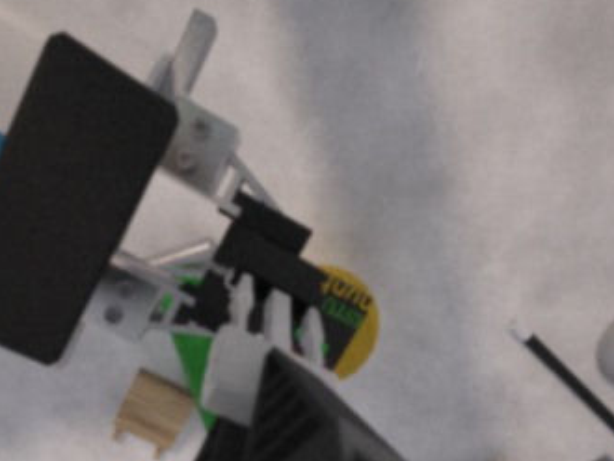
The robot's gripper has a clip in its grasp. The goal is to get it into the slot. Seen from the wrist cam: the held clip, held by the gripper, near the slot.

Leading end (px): (277, 299)
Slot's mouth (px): (275, 297)
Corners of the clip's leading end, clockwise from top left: (244, 273), (319, 310), (310, 324), (235, 287)
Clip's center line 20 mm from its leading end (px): (276, 340)
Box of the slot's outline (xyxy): [228, 264, 322, 329]

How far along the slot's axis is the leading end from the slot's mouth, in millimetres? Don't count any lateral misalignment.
Unclear when looking along the axis: probably 0 to 15 mm. A look from the side would help.
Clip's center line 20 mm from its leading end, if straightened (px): (277, 309)
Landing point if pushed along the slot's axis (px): (277, 297)

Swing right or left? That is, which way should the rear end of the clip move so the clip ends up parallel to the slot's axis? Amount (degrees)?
Right, 1°

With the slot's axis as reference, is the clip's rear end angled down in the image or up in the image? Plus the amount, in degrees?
Down, 20°

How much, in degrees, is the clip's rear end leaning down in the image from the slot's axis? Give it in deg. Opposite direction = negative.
20

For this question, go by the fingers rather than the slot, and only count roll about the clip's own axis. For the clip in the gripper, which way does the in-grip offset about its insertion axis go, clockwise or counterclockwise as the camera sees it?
counterclockwise

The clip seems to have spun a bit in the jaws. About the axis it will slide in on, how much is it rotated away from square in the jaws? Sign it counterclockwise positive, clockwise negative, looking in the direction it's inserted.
11°
